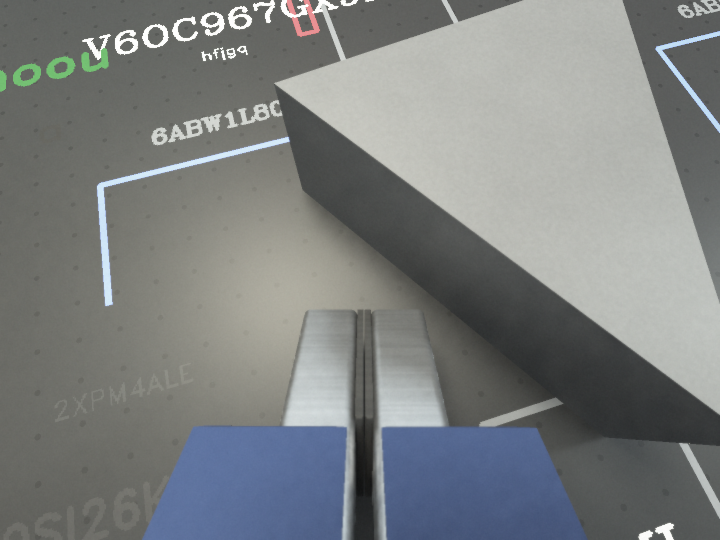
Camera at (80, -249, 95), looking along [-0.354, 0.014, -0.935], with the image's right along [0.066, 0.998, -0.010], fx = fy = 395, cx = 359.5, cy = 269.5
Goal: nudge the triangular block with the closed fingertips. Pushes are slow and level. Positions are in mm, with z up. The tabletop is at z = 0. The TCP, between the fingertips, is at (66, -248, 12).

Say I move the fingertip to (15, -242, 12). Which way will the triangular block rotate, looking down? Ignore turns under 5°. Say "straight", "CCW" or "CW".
CW

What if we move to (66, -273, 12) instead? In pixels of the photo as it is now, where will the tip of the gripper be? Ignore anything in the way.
(245, 354)
